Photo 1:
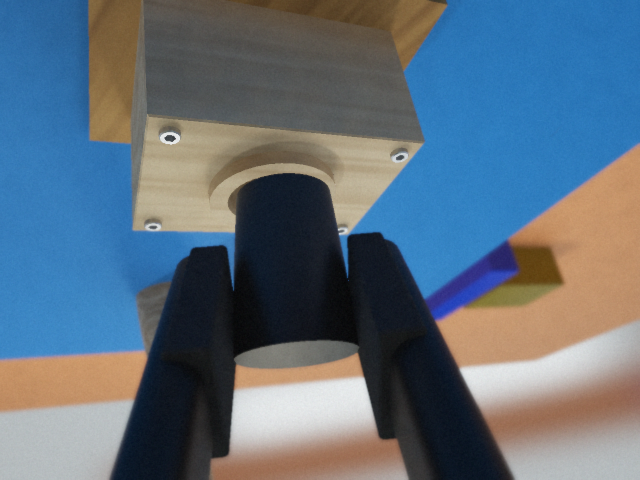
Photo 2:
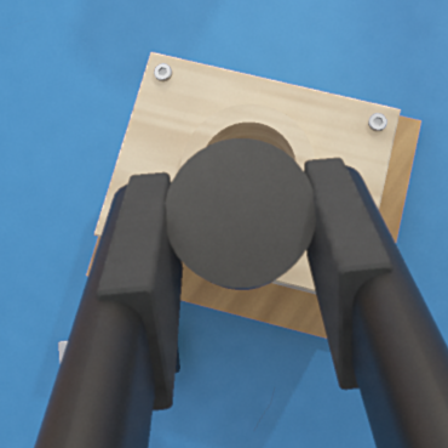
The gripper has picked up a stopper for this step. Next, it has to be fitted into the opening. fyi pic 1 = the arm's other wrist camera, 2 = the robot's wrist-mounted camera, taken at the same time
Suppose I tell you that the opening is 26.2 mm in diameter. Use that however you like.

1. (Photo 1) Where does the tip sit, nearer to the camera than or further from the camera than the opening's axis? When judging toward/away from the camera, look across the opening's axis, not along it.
nearer

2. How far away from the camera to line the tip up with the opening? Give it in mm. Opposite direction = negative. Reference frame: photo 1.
20

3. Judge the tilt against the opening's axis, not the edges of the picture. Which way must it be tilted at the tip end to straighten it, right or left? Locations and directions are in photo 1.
left

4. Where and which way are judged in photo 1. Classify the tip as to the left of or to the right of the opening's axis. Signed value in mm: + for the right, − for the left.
3

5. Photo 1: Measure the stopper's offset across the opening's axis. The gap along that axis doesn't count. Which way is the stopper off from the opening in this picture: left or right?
right

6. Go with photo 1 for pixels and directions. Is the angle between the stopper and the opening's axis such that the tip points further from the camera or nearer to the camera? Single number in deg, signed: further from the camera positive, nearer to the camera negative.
-2.4

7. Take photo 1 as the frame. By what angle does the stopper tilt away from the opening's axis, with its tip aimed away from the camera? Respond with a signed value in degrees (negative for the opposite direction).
-2.4
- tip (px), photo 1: (283, 197)
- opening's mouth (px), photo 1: (273, 200)
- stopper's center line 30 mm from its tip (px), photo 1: (293, 316)
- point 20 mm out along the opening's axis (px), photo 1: (283, 263)
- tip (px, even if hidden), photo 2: (243, 240)
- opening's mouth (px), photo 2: (248, 168)
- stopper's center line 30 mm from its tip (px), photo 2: (241, 219)
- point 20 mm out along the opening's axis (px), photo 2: (242, 150)
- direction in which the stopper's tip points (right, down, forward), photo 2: [-0.04, 0.26, 0.96]
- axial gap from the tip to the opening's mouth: 11 mm
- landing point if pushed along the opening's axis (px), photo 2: (246, 245)
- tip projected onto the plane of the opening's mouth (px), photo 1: (277, 158)
